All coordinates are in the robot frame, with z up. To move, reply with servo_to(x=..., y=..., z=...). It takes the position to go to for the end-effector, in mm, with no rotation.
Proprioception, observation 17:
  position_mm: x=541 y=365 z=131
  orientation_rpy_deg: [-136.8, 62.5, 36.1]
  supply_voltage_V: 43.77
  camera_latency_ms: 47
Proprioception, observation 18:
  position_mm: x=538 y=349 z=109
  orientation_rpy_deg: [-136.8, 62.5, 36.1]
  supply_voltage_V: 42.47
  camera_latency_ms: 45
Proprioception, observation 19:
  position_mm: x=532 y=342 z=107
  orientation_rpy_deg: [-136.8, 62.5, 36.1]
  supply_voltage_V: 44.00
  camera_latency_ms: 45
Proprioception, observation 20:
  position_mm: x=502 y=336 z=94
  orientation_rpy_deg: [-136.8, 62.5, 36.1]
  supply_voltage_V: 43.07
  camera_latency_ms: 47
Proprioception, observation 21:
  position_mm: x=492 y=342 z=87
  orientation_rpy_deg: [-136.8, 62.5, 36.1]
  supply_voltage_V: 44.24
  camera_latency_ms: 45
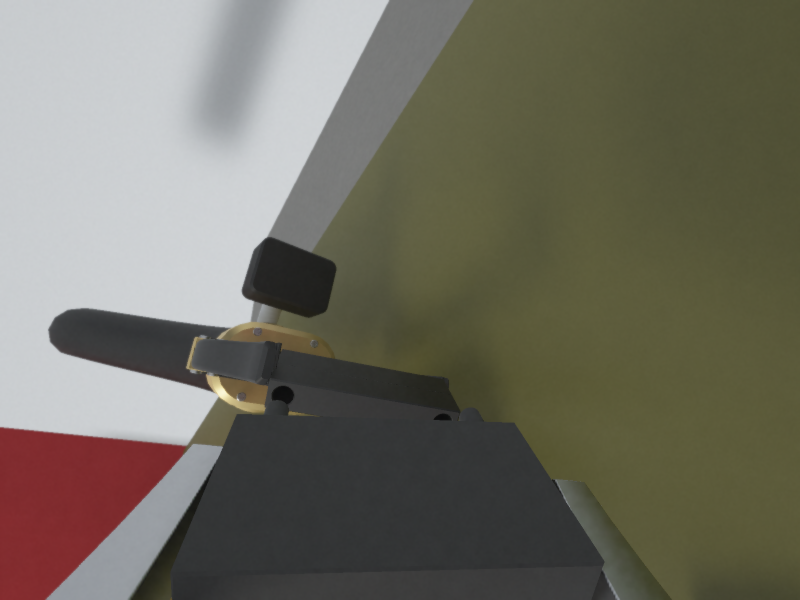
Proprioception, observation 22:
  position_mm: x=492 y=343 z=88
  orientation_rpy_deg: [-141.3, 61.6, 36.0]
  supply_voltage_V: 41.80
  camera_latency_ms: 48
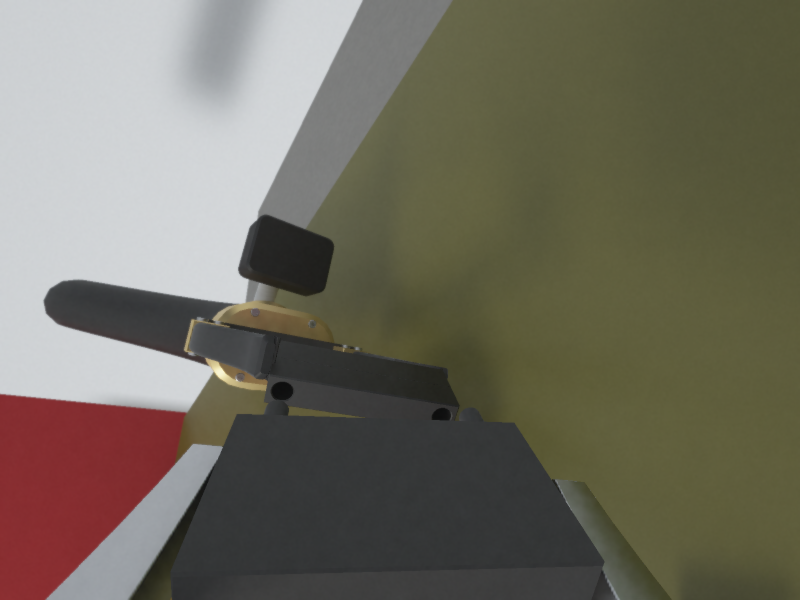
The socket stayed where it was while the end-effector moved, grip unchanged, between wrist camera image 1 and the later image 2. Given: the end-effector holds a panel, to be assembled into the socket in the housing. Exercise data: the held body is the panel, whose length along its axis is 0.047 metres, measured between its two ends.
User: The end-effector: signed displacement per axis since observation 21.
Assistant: x=0 y=1 z=1
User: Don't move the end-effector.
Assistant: servo_to(x=492, y=343, z=88)
